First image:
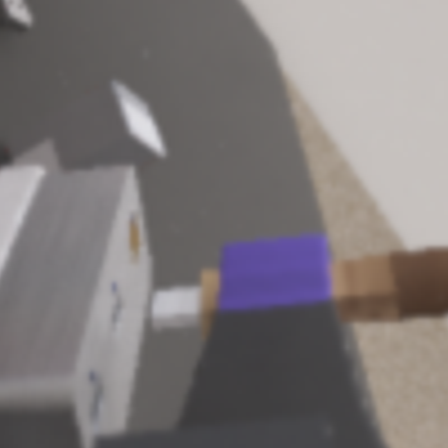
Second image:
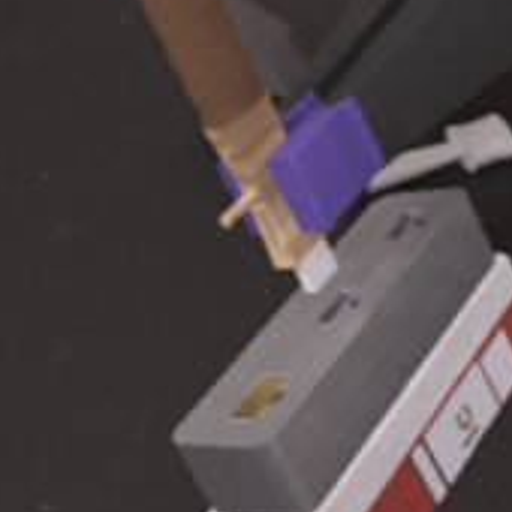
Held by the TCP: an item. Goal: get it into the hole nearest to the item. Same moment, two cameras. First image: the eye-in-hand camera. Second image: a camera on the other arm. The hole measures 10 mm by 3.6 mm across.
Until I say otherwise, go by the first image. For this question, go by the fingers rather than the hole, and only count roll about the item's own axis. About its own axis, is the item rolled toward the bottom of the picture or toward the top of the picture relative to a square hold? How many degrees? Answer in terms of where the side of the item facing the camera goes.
0°
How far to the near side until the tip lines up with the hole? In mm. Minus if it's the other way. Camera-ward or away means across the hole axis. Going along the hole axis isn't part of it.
0.0
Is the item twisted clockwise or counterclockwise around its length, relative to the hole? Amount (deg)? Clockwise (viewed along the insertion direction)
0°
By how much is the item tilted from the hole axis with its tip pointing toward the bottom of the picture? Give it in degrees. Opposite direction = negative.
0
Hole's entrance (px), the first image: (118, 313)
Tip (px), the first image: (154, 310)
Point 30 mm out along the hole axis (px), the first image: (293, 296)
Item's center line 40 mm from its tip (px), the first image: (389, 286)
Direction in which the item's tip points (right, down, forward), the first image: [-0.99, 0.10, 0.05]
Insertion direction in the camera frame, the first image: [-0.99, 0.10, 0.05]
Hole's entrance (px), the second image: (335, 304)
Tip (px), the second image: (322, 280)
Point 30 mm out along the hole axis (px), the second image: (272, 181)
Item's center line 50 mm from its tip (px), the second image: (213, 66)
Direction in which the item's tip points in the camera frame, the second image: [0.40, 0.85, 0.33]
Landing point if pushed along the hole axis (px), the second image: (335, 304)
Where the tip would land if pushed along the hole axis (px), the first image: (118, 313)
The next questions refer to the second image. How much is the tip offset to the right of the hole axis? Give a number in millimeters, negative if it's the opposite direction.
0.0
